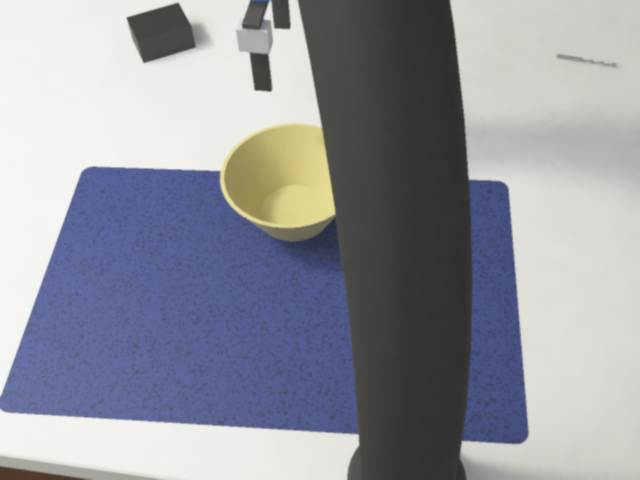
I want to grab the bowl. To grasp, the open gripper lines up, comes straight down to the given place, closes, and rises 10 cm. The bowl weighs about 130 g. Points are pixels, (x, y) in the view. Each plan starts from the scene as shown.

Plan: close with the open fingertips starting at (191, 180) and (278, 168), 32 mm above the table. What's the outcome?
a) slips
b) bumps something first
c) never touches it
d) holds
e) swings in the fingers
e

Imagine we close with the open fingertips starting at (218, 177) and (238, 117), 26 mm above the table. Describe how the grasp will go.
The fingers miss it, and close on air.
